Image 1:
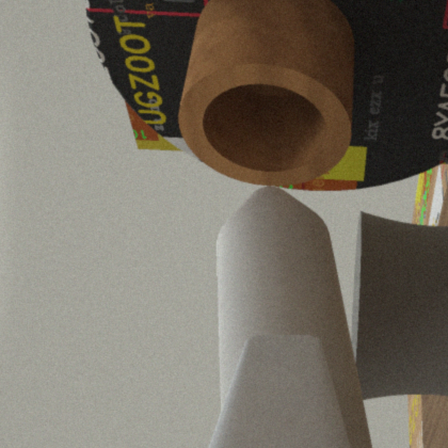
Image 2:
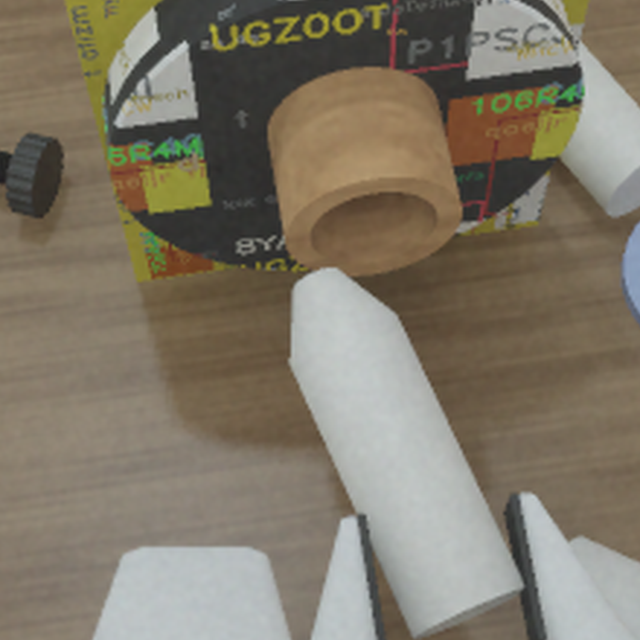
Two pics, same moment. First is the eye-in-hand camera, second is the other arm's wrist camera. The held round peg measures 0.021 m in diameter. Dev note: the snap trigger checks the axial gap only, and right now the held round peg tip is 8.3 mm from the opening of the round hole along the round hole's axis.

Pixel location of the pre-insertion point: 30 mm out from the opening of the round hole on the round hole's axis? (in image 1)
[249, 262]
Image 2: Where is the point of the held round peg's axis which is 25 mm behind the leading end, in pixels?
[372, 403]
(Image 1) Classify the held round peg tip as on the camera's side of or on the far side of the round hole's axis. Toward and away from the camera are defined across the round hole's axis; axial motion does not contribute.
Far side
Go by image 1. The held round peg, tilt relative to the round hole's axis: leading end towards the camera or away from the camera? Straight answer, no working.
Away
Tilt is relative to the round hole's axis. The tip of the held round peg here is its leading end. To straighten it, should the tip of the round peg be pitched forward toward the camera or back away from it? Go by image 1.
The tip should be pitched forward toward the camera.
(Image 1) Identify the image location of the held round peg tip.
[269, 204]
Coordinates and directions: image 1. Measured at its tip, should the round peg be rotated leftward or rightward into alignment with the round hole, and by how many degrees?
Rightward, 7°
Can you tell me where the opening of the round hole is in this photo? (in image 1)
[265, 130]
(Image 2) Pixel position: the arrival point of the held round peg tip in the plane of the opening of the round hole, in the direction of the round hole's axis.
[308, 241]
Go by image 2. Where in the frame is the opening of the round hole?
[373, 229]
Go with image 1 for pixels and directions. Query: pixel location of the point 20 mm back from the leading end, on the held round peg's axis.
[277, 272]
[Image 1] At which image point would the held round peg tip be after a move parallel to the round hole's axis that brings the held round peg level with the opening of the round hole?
[272, 172]
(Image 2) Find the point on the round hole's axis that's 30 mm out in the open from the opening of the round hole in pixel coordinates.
[402, 375]
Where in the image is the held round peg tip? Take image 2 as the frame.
[315, 280]
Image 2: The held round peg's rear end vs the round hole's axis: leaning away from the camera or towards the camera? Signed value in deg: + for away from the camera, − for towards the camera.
11
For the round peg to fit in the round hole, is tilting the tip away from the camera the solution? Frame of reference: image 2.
Yes
